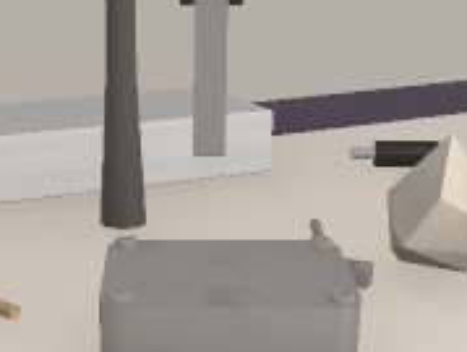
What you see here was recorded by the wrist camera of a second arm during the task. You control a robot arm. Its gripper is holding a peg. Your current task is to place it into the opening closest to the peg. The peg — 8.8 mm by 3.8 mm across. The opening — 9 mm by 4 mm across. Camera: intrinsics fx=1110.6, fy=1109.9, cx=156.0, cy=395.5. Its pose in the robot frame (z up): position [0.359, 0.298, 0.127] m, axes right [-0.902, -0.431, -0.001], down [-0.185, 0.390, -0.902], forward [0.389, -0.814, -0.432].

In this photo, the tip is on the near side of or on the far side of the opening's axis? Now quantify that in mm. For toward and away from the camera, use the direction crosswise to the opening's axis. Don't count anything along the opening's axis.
Hard to tell from this view: probably between 5.0 mm to the near side and 5.0 mm to the far side. I'd look again from closer, or from another side.
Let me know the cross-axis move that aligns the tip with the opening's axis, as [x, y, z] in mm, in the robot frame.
[-4.2, -2.4, 0.0]
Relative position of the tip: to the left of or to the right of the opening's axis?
Left
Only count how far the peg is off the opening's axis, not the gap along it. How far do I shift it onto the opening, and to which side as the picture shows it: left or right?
4.8 mm to the right
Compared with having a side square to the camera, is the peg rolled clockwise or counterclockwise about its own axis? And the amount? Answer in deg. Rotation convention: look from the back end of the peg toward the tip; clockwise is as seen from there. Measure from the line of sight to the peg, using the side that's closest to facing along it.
Can't tell exactly from this view: somewhere between 25.0 deg clockwise and 14.0 deg counterclockwise. I'd look again from closer, or from another side.
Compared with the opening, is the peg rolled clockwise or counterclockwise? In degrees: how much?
Hard to tell from this view: probably between 10.0 deg clockwise and 28.0 deg counterclockwise. I'd look again from closer, or from another side.
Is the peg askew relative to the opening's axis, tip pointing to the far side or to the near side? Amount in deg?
Near side, 11.3 deg
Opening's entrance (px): (223, 261)
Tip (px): (208, 156)
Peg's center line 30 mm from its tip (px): (210, 41)
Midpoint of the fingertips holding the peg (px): (211, 2)
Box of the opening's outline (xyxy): [207, 258, 239, 263]
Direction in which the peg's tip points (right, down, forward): [0.00, 0.97, 0.25]
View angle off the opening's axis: 71.4 deg
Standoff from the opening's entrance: 30.4 mm
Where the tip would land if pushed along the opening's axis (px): (206, 261)
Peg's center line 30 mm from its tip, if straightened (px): (211, 42)
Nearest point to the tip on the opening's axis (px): (226, 155)
